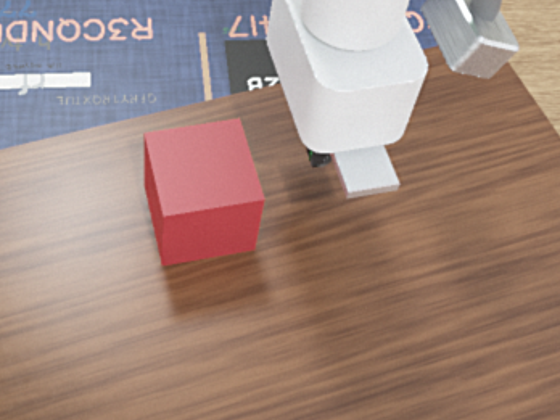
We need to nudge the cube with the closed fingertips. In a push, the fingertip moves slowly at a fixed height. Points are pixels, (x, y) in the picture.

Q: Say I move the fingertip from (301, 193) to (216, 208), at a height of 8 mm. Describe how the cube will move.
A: It slides along with almost no turn.
